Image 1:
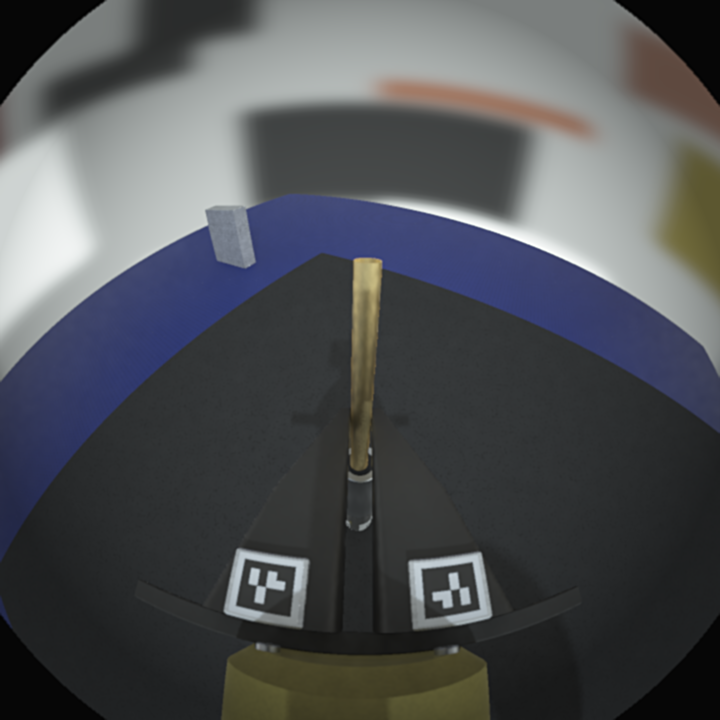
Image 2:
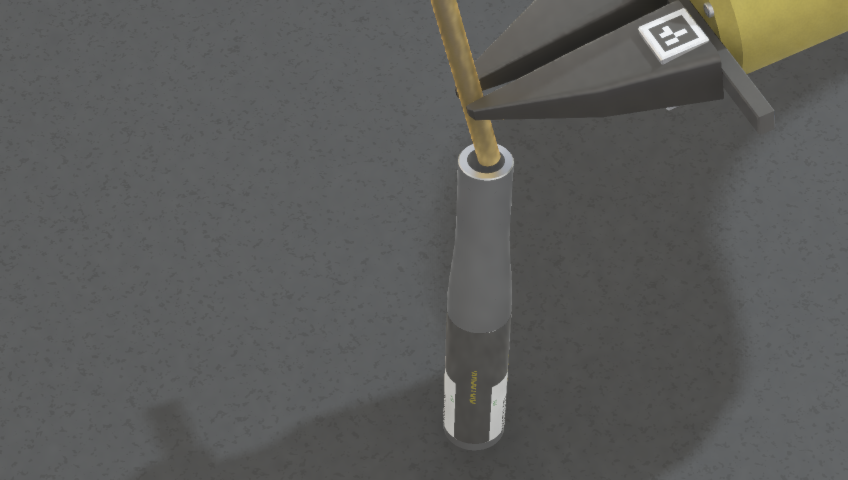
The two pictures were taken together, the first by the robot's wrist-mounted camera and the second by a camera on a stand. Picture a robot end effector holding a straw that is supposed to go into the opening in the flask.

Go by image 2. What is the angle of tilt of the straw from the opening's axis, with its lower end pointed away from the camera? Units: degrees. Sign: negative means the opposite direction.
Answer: 5
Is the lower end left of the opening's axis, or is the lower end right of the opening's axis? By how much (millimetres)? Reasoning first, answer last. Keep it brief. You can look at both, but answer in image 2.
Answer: Lower end at [489, 157], opening at [486, 160]
Gap along the axis ≈ 1.3 mm
Pushed straight in, it lands at [489, 160]
Its miss has a component of 3.0 px right
Scale that way ≈ 2.99 px/mm
Offset = 3.0 / 2.99 = 1.0 mm
So: 1.0 mm right
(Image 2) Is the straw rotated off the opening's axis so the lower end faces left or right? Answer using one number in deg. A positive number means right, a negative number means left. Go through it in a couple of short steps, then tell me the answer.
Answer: Lower end at [489, 157]
50 mm back along its center line: [458, 53]
If it were straight, that would be at [494, 42]
The difference has a component of 35.1 px left
At about 3.16 px/mm, that's 35.1 / 3.16 = 11.1 mm
Its tail end leans asin(11.1 / 50) = 13° that way, so its lower end points right
So: 13
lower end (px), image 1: [358, 463]
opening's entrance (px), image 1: [360, 462]
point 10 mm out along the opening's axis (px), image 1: [360, 454]
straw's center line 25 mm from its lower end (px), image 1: [360, 425]
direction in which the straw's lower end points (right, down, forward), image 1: [-0.03, 0.84, 0.53]
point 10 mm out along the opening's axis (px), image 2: [487, 138]
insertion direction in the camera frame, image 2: [-0.01, 0.70, 0.71]
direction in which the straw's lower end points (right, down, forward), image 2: [0.22, 0.63, 0.75]
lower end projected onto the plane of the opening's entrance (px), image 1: [358, 464]
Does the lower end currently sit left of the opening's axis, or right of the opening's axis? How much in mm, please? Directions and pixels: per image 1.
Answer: 0.5 mm left
